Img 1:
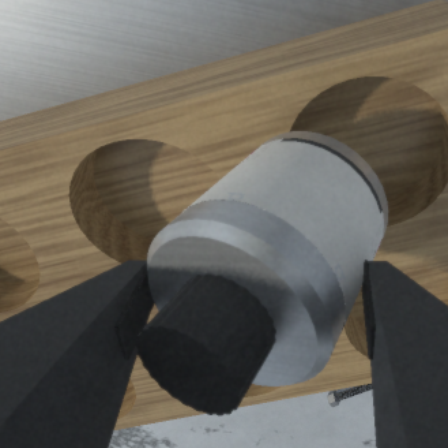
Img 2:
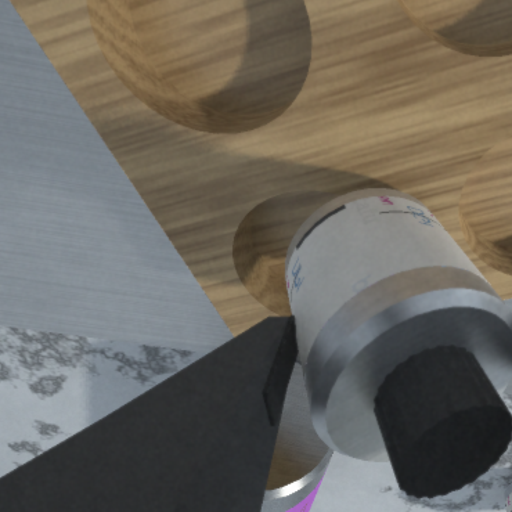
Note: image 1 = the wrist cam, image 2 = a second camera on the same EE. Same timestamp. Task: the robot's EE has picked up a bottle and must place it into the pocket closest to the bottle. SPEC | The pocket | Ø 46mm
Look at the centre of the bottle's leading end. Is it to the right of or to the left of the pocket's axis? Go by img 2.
Right
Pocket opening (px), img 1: (370, 159)
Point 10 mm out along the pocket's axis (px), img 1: (374, 178)
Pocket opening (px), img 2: (317, 264)
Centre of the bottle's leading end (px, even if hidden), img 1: (317, 197)
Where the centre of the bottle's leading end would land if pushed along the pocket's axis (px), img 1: (317, 184)
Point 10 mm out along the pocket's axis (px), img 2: (309, 288)
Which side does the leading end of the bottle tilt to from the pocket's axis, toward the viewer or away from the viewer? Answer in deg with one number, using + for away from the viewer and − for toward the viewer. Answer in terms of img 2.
+7
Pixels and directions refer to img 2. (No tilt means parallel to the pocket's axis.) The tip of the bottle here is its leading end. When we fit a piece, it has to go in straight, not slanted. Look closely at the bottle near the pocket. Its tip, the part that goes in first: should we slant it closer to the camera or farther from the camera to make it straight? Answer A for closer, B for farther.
A
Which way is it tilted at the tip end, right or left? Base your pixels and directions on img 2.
left
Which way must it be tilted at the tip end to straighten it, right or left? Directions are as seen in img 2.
right
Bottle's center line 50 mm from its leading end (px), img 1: (201, 352)
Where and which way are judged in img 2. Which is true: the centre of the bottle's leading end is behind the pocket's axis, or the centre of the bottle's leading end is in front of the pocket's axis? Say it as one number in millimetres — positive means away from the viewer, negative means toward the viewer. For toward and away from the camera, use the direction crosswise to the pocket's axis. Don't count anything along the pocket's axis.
-11.7
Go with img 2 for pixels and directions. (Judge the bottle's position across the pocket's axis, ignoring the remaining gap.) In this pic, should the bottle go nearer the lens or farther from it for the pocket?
Farther
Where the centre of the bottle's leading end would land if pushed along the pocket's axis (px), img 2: (368, 240)
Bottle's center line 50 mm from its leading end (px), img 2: (447, 429)
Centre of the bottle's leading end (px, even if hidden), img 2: (365, 255)
